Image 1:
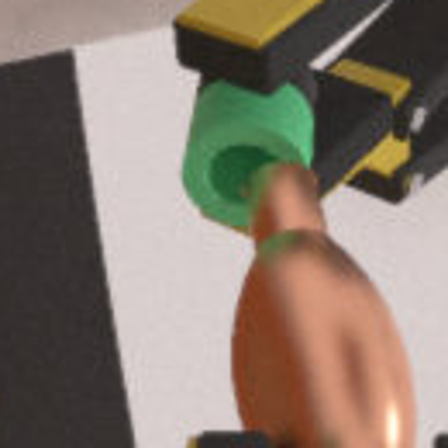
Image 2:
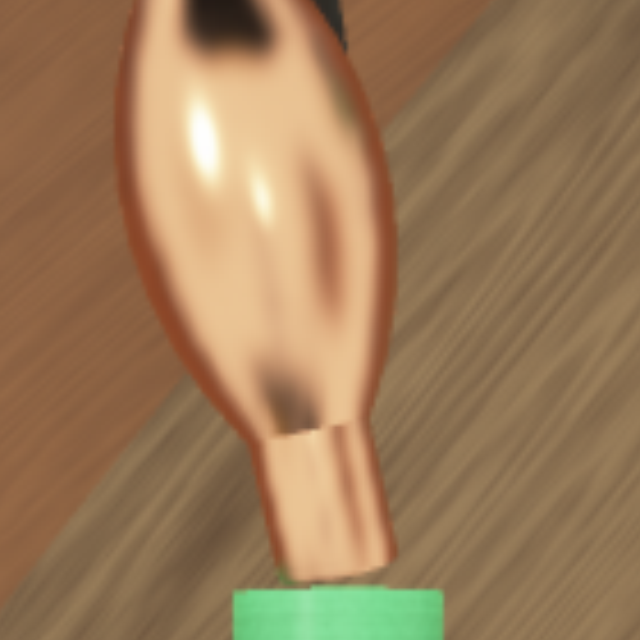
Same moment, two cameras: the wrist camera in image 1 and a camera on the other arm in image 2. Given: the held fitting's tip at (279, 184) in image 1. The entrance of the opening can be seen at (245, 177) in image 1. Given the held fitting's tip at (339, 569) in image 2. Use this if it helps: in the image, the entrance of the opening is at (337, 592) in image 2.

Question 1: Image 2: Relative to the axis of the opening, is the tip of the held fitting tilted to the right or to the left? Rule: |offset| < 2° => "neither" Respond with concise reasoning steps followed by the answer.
Tip at (339, 569)
30 mm back along its center line: (262, 221)
If it were straight, that would be at (337, 225)
The difference has a component of 73.4 px to the left
At about 11.71 px/mm, that's 73.4 / 11.71 = 6.3 mm
Its tail end leans asin(6.3 / 30) = 12° that way, so its tip points to the right
So: Right
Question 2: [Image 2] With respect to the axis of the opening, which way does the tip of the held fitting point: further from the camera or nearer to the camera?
Further
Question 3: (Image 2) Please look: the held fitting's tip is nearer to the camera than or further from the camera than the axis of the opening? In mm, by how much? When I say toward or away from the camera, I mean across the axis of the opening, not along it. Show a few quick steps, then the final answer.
Image 2: tip at (339, 569), opening at (337, 592)
Image 1: tip at (279, 184), opening at (245, 177)
Let g be the gap along the axis, d the offset away from image 2's camera, and s the offset to the right in image 2
s ≈ 0.1 mm
In image 2 it looks 2.0 mm out along the axis: 1.0 g - 0.04 d = 2.0
In image 1 it looks 4.9 mm across the axis (right is positive): -0.99 d - 0.17 s = 4.9
Solving: g = 1.8 mm, d = -5.0 mm
So: Nearer, 5.0 mm
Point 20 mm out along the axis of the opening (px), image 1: (233, 272)
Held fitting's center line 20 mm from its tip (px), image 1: (304, 299)
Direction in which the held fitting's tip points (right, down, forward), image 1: [-0.20, -0.83, 0.52]
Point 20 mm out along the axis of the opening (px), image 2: (336, 368)
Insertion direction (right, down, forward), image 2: [0.00, 1.00, -0.07]
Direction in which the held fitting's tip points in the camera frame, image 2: [0.21, 0.97, 0.14]
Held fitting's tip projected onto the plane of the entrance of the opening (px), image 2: (339, 590)
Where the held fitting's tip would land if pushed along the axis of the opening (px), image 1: (280, 176)
